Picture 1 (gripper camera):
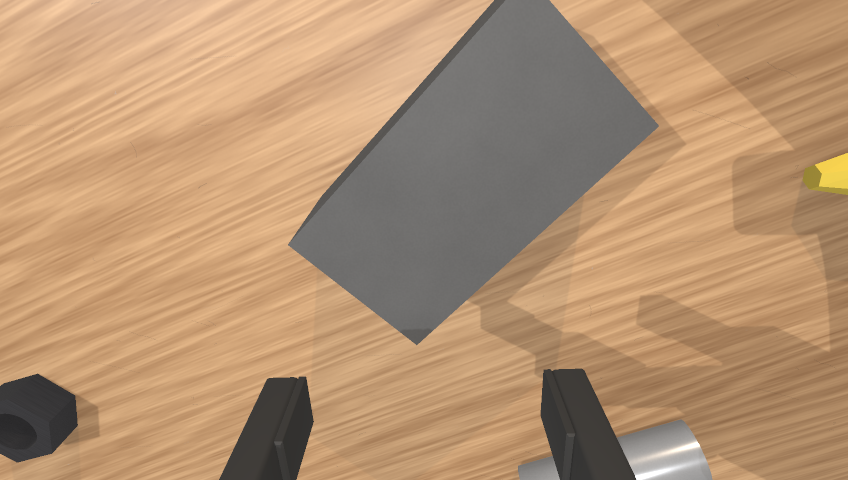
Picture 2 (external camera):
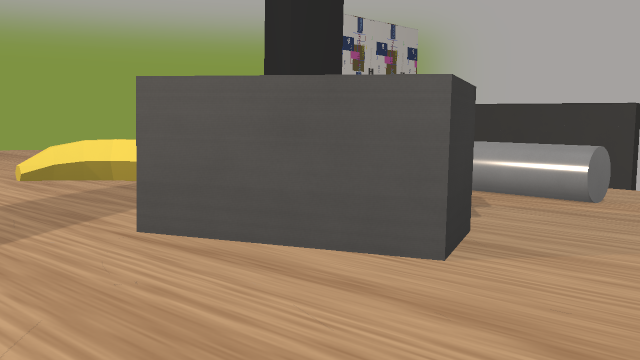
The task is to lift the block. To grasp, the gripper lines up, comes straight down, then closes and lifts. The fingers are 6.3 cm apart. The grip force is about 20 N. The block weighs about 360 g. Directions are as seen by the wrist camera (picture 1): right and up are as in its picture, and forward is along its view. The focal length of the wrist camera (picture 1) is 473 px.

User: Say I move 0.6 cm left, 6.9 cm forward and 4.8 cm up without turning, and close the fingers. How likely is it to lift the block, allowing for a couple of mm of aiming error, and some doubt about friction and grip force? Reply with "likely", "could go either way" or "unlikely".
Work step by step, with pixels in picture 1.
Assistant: Open fingertips: (335, 229) and (486, 223)
Their height above the table: 2.5 cm
Way in: a finger hits the block at (501, 235).
Answer: unlikely

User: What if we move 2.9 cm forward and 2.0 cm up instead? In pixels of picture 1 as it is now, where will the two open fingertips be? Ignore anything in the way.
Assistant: (330, 311) and (519, 304)

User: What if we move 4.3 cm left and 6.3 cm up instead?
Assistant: (154, 168) and (383, 159)

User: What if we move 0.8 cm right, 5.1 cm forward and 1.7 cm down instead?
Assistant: (363, 399) and (529, 394)

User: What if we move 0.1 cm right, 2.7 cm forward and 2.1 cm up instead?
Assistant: (332, 308) and (523, 302)

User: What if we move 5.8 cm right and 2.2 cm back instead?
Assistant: (540, 431) and (822, 423)

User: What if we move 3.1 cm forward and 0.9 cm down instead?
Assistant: (332, 394) and (518, 389)

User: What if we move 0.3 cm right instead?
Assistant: (321, 398) and (552, 392)
